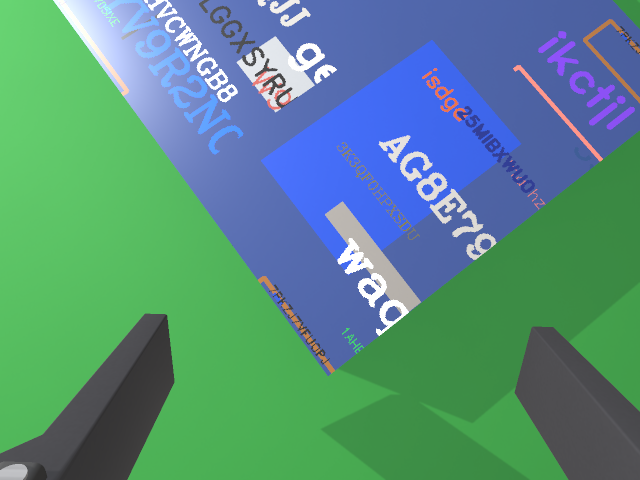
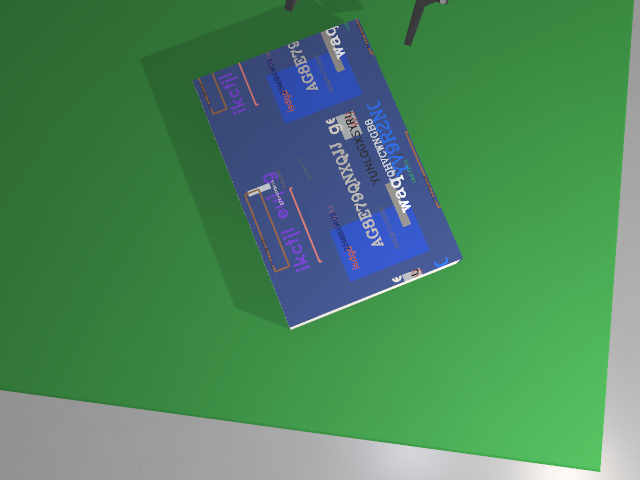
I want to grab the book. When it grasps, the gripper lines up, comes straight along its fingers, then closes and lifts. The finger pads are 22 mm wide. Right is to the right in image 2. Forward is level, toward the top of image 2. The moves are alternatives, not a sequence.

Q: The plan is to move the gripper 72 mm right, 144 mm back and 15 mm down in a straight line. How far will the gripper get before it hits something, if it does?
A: About 33 mm

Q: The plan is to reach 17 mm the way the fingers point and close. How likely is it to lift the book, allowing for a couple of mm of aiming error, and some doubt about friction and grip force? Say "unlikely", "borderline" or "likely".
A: unlikely

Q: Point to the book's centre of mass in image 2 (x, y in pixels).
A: [325, 171]

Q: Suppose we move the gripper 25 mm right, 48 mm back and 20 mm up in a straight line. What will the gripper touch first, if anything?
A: Nothing

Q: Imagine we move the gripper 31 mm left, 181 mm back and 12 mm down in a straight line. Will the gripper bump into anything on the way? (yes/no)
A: yes
